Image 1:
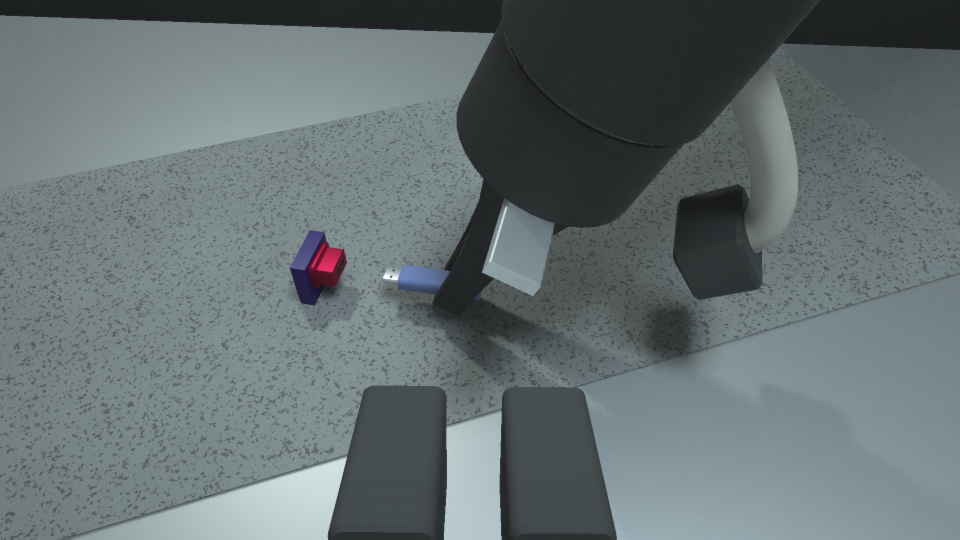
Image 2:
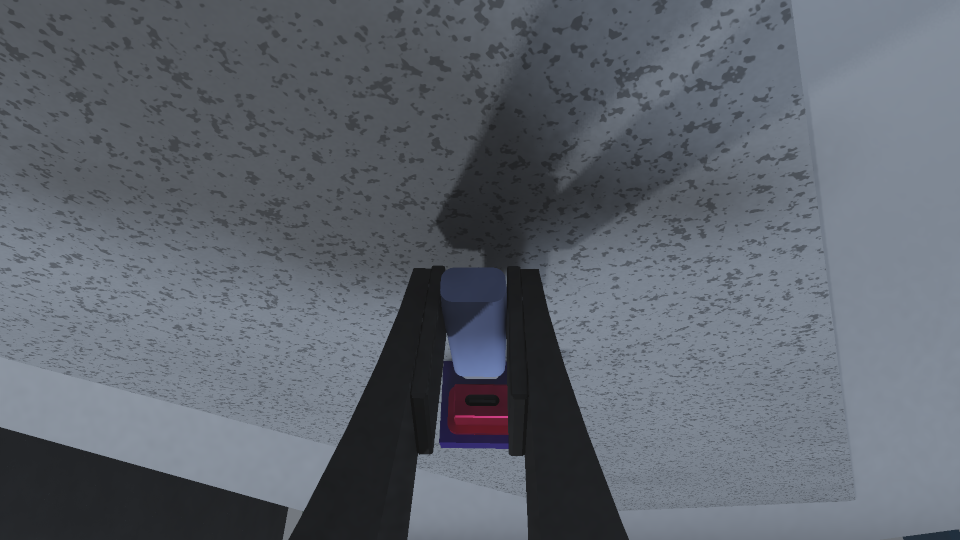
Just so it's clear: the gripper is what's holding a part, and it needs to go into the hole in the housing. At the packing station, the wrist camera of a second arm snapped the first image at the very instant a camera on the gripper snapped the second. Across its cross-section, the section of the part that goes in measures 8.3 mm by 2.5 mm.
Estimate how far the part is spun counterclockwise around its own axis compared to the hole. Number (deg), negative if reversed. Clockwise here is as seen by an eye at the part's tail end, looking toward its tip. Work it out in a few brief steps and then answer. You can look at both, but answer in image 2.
Across its tip, its midline runs from [462, 373] to [499, 374]
Matched to the hole, that would run from [462, 373] to [499, 374]
So it's rolled about 0°
So: 0
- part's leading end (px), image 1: [385, 274]
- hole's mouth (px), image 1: [340, 267]
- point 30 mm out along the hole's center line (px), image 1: [407, 277]
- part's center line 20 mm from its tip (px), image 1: [430, 281]
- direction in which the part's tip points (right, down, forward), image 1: [-0.98, -0.14, 0.16]
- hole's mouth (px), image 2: [482, 400]
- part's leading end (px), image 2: [480, 373]
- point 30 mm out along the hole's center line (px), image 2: [479, 357]
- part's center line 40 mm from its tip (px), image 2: [473, 289]
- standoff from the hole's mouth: 20.1 mm
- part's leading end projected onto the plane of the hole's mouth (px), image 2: [482, 400]
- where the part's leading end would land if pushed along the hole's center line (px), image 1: [340, 267]
